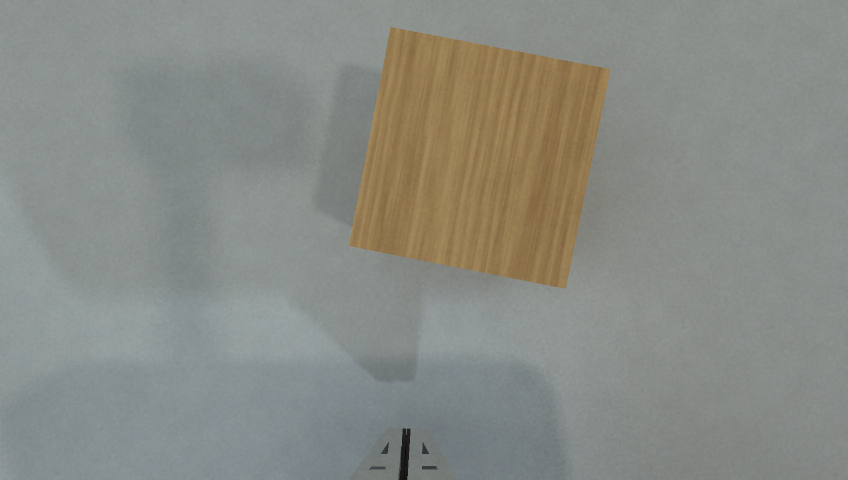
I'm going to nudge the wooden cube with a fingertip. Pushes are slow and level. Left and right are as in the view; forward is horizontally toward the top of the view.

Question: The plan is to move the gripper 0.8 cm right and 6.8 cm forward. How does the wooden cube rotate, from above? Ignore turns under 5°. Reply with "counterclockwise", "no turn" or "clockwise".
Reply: clockwise

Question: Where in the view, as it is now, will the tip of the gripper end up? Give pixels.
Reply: (439, 178)

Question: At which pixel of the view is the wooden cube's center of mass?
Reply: (468, 173)
